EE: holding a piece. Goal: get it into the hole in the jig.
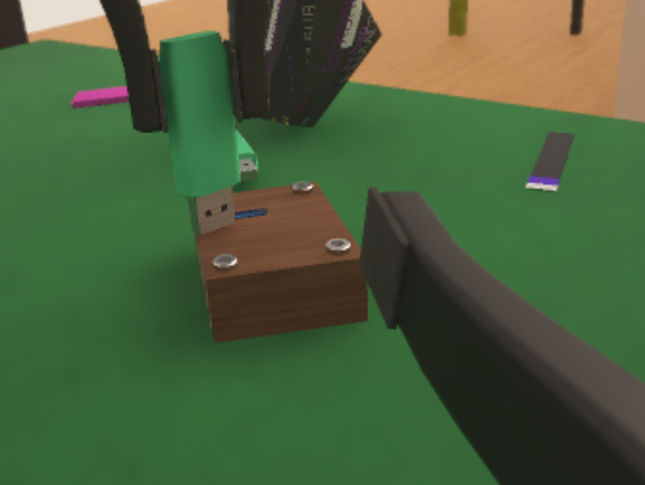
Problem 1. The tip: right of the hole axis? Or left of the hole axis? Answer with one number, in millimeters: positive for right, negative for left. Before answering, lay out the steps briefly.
Tip at (214,227), hole at (247,213)
Gap along the axis ≈ 2.0 mm
Pushed straight in, it lands at (214,233)
Its miss has a component of 34.2 px left
Scale that way ≈ 3.51 px/mm
Offset = 34.2 / 3.51 = 9.7 mm
Answer: -9.7
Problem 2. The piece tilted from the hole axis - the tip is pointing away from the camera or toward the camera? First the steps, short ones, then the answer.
If it were straight, the piece would be seen about 63° from end-on
It's seen about 67° from end-on
Its rear end leans 67 - 63 = 4° away from the camera, so its tip points toward the camera
Answer: Toward
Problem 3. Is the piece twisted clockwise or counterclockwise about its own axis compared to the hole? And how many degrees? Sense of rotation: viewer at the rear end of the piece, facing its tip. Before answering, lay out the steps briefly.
Across its tip, its midline runs from (196,234) to (231,220)
Matched to the hole, that would run from (192,230) to (235,224)
So it's rolled about 28° counterclockwise
Answer: Counterclockwise, 28 degrees
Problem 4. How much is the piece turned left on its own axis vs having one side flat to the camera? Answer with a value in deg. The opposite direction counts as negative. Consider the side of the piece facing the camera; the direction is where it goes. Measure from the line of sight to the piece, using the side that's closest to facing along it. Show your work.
Across its tip, its midline runs from (196,234) to (231,220)
Square to the camera, that would run from (192,230) to (235,224)
So it's rolled about 31° right
Answer: -31
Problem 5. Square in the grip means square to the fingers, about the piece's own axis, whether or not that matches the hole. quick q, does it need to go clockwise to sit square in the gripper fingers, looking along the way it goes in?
yes
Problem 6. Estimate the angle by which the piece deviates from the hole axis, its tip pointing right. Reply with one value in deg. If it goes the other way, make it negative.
+1
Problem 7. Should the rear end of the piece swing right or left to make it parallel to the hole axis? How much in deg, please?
Right, 1 degree
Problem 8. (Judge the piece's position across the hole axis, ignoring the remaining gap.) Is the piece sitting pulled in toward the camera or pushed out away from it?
Pulled in toward the camera, 10.5 mm.
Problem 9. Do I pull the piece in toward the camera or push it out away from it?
Push it out away from the camera, 10.5 mm.
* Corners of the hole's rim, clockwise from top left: (225,213), (266,207), (269,214), (227,220)
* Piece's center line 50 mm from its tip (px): (191,48)
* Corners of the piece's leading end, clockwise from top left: (191,231), (227,218), (236,222), (200,236)
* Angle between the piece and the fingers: 3 degrees
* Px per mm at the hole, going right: 3.4
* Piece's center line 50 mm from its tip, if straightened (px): (193,50)
